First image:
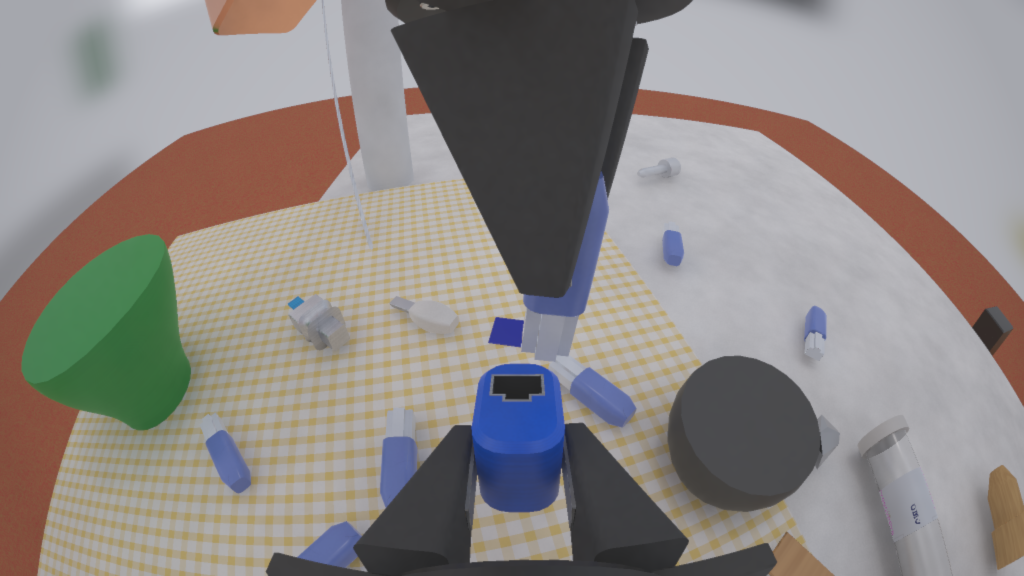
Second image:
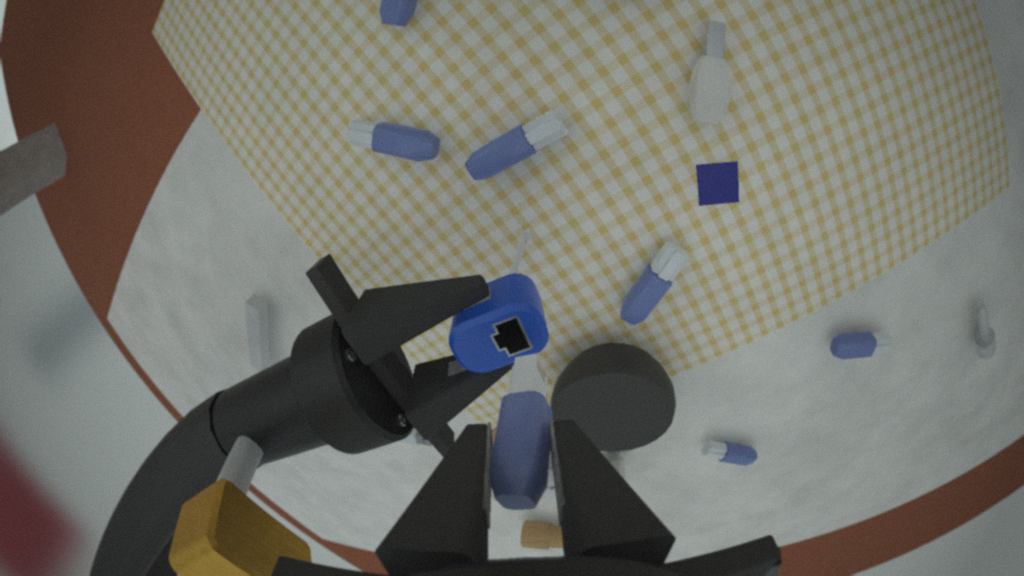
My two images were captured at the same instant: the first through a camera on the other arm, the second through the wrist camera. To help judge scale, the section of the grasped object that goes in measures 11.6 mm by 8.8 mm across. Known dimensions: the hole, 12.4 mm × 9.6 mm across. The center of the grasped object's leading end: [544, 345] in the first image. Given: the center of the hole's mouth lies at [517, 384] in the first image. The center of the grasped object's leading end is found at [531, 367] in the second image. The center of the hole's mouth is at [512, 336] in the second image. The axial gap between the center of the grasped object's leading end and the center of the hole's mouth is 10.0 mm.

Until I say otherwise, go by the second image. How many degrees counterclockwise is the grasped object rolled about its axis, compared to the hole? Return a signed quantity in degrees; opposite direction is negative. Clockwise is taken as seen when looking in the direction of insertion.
-2

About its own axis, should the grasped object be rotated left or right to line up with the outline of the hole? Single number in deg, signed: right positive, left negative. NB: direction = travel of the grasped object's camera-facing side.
-2

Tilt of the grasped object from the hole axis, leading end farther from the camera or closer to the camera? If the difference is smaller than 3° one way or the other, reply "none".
Closer

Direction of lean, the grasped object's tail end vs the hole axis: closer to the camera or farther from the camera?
Farther

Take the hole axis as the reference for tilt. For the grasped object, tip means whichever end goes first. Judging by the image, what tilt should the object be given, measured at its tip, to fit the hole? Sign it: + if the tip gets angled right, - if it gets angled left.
-10°

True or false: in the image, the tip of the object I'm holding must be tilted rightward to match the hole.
False

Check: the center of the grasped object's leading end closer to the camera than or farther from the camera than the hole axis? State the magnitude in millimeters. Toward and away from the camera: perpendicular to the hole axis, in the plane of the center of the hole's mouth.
5.7 mm farther

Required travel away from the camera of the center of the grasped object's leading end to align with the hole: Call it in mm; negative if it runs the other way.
-5.7

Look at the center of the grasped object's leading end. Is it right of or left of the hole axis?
Right

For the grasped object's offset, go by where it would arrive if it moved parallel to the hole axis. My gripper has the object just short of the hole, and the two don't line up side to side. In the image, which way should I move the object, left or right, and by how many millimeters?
Left, 5.0 mm
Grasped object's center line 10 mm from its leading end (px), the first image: [550, 315]
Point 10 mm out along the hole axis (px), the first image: [516, 352]
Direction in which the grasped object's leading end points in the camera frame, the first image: [-0.09, 0.79, 0.61]
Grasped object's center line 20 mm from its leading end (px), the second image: [525, 419]
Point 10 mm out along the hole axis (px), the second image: [514, 354]
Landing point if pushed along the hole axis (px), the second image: [529, 349]
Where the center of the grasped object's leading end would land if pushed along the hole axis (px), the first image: [544, 377]
